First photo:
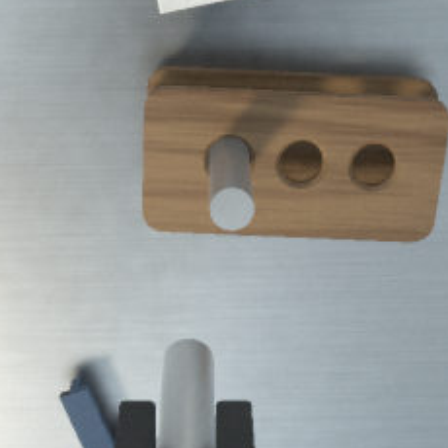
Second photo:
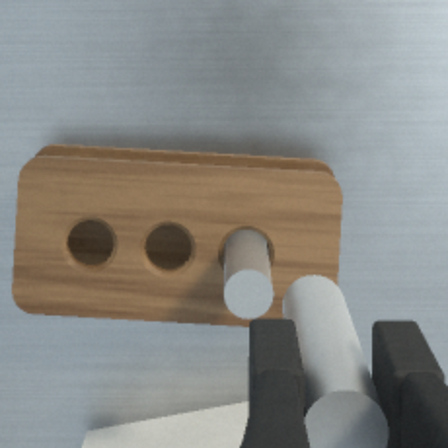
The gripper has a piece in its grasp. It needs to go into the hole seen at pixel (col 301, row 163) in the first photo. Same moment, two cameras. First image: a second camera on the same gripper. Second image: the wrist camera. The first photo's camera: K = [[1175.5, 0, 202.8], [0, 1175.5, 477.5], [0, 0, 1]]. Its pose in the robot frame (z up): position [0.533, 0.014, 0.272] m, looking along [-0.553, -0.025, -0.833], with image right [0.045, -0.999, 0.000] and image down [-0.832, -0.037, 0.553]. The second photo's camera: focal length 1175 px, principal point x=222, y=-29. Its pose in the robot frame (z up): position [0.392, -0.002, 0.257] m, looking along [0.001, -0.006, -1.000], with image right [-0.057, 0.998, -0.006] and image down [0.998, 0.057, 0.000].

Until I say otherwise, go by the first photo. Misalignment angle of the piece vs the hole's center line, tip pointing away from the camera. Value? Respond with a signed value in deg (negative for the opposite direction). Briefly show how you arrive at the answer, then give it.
Tip at x=188, y=361
20 mm back along its center line: x=186, y=421
If it were straight, that would be at x=186, y=421
The difference has a component of 0.0 px closer to the camera
At about 5.47 px/mm, that's 0.0 / 5.47 = 0.0 mm
Its rear end leans asin(0.0 / 20) = 0° that way
So: 0
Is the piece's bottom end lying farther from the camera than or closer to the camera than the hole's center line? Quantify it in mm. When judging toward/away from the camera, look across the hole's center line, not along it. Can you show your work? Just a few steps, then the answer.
The first photo: tip at x=188, y=361, hole at x=301, y=163
The second photo: tip at x=313, y=306, hole at x=167, y=249
Let g be the gap along the axis, d the offset away from the first photo's camera, and s the offset to the right in the first photo
s ≈ -25.1 mm
In the first photo it looks 27.6 mm out along the axis: 0.33 g + 0.93 d + 0.13 s = 27.6
In the second photo it looks 3.2 mm out along the axis: 0.24 g - 0.93 d + 0.3 s = 3.2
Solving: g = 73.0 mm, d = 7.3 mm
So: farther, 7.3 mm
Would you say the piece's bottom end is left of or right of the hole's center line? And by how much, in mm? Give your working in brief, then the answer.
Tip at x=188, y=361, hole at x=301, y=163
Gap along the axis ≈ 73.8 mm
Pushed straight in, it lands at x=191, y=206
Its miss has a component of 113.3 px left
Scale that way ≈ 4.52 px/mm
Offset = 113.3 / 4.52 = 25.1 mm
So: left, 25.1 mm
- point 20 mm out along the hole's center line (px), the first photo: x=308, y=195
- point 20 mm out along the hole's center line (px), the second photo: x=162, y=274
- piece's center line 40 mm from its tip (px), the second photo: x=340, y=413
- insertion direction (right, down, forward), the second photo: [0.01, 0.00, 1.00]
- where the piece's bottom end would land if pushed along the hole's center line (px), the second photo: x=287, y=202
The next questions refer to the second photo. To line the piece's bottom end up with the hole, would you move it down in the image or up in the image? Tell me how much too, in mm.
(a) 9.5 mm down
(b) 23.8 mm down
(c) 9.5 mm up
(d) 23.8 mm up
a
